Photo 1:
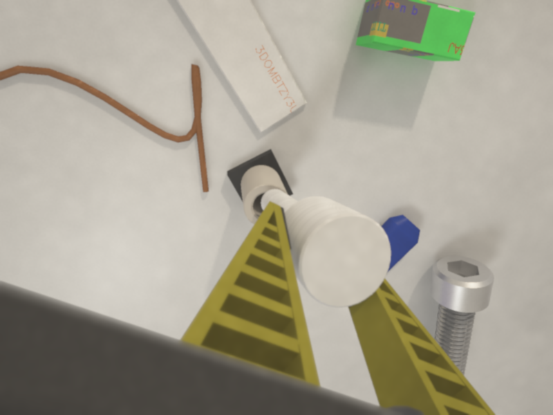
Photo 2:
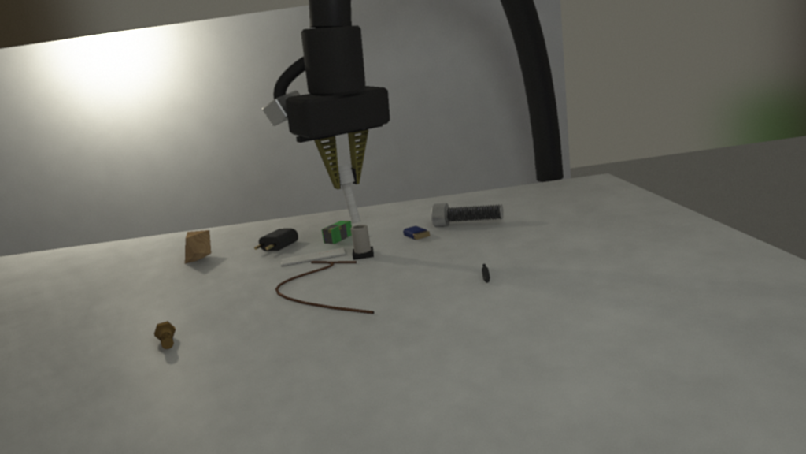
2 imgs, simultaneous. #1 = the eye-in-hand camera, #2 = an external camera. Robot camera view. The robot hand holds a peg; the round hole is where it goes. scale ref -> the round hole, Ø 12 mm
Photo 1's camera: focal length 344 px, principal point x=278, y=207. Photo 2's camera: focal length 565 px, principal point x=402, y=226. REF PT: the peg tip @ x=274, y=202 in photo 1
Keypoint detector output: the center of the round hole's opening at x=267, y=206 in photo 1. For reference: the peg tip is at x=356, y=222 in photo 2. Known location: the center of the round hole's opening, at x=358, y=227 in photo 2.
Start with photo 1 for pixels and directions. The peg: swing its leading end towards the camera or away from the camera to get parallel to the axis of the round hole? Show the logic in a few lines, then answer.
Leading end at x=274, y=202
50 mm back along its center line: x=317, y=238
If it were straight, that would be at x=298, y=270
The difference has a component of 22.9 px towards the camera
At about 3.24 px/mm, that's 22.9 / 3.24 = 7.1 mm
Its tail end leans asin(7.1 / 50) = 8° that way, so its leading end points away from the camera
Final answer: Towards
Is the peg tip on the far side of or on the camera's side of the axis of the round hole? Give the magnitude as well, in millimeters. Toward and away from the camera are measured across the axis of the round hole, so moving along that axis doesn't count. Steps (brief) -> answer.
Photo 1: leading end at x=274, y=202, round hole at x=267, y=206
Photo 2: leading end at x=356, y=222, round hole at x=358, y=227
Let g be the gap along the axis, d the offset away from photo 1's camera, and s the offset to the right in photo 1
s ≈ 3.3 mm
In photo 1 it looks -0.9 mm out along the axis: 0.39 g + 0.92 d - 0.03 s = -0.9
In photo 2 it looks 5.7 mm out along the axis: 0.97 g - 0.05 d + 0.24 s = 5.7
Solving: g = 4.9 mm, d = -3.0 mm
Final answer: Camera's side, 3.0 mm
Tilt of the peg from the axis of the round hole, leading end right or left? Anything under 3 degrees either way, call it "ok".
Left
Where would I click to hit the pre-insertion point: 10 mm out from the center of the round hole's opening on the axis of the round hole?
x=270, y=216
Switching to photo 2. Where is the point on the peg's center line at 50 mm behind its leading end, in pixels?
x=345, y=180
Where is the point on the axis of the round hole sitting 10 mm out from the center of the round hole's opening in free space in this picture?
x=357, y=218
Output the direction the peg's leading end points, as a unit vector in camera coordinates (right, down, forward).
[0.25, 0.96, 0.09]
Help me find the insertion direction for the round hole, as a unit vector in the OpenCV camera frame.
[0.13, 0.96, 0.26]
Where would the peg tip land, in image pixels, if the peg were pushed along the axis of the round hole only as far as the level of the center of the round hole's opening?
x=356, y=226
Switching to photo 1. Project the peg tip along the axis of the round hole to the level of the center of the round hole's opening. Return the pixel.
x=272, y=198
